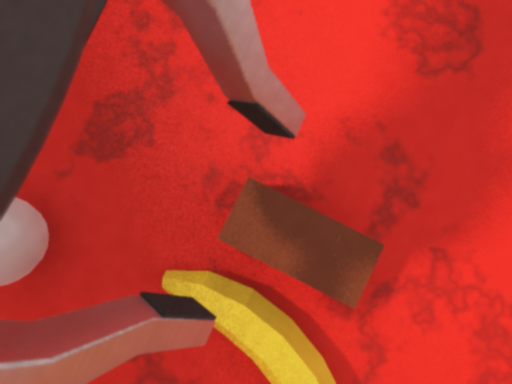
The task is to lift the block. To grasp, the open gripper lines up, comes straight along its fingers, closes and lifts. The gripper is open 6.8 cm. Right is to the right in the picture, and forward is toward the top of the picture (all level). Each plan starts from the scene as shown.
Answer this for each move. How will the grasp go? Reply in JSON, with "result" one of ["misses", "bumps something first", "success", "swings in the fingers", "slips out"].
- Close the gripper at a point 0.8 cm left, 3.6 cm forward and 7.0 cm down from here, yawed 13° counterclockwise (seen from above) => {"result": "bumps something first"}
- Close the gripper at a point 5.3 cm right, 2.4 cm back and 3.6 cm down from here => {"result": "misses"}
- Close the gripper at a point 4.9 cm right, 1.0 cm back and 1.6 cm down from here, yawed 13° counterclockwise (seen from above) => {"result": "misses"}
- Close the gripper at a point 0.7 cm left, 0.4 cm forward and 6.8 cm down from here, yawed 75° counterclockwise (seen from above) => {"result": "bumps something first"}
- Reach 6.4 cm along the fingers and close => {"result": "success"}
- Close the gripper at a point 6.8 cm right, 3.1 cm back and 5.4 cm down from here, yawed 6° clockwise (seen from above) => {"result": "success"}
